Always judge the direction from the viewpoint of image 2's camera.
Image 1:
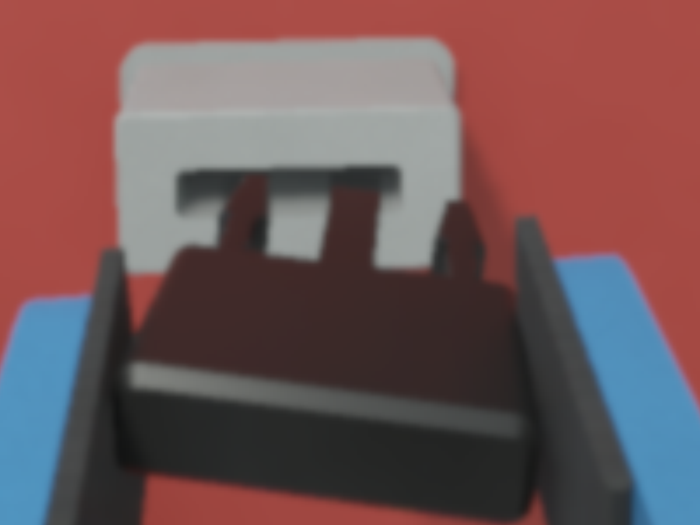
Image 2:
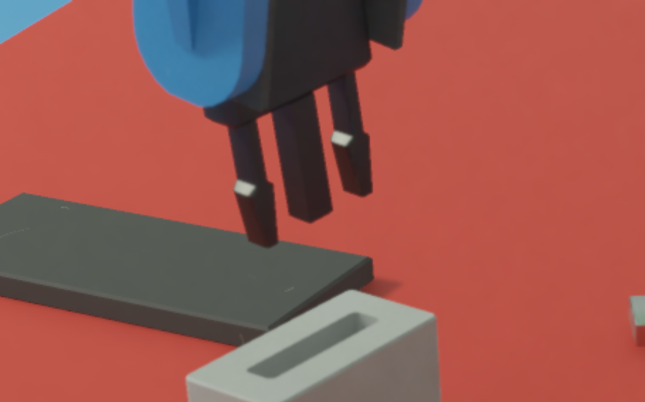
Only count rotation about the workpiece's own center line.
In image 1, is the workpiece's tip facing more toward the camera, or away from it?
away

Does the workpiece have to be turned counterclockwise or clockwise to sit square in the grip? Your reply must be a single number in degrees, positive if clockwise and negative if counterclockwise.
-10
